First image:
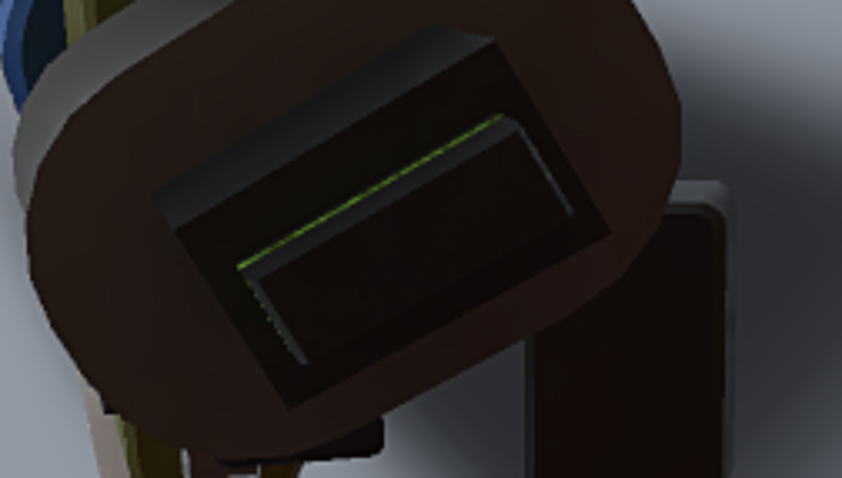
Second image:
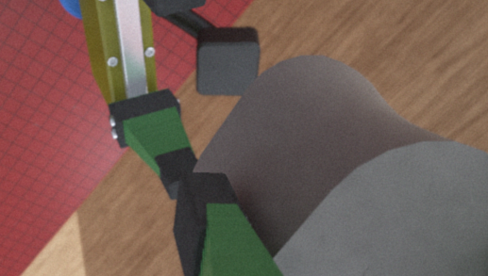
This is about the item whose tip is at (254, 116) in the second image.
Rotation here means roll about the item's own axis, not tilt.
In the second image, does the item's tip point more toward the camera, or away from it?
away

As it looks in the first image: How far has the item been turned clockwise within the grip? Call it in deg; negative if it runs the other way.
-26

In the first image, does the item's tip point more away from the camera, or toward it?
toward

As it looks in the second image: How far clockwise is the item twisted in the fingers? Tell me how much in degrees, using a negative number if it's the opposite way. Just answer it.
26

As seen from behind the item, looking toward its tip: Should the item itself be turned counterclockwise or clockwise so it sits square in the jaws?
counterclockwise
